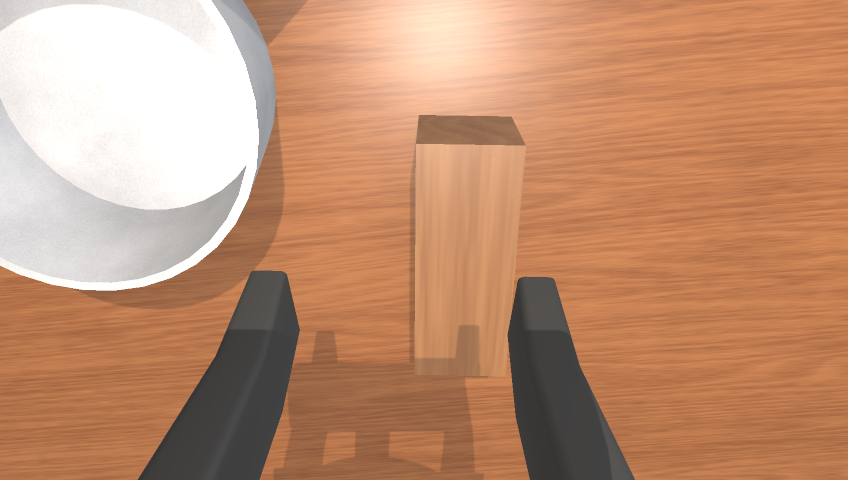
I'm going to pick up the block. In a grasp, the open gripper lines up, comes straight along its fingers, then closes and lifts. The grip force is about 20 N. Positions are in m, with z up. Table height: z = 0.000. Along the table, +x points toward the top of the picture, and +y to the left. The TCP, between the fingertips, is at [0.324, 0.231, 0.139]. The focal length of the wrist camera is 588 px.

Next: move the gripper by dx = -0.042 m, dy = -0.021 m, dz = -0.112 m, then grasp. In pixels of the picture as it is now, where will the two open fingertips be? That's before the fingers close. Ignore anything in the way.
[406, 251] and [522, 254]

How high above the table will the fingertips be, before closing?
0.027 m

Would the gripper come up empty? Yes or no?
No
